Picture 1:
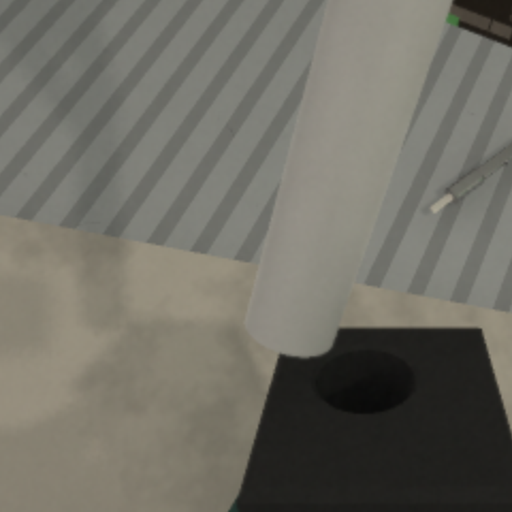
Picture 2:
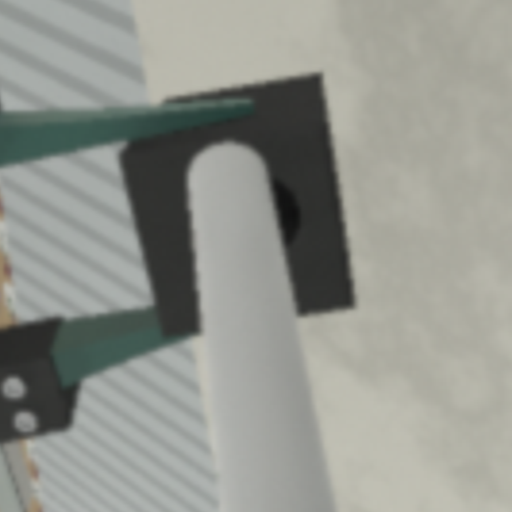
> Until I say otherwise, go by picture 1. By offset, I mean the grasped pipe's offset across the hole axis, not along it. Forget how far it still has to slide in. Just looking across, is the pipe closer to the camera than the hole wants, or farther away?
closer
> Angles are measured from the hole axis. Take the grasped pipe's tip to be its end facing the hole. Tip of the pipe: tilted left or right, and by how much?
Left by 20°
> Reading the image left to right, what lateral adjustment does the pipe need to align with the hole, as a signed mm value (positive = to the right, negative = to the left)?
+11.3 mm
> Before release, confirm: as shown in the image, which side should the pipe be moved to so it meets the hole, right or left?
Right
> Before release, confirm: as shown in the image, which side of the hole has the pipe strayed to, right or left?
Left
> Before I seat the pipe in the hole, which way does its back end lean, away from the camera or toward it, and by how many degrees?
Away from the camera, by 3 degrees.
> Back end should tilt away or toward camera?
toward
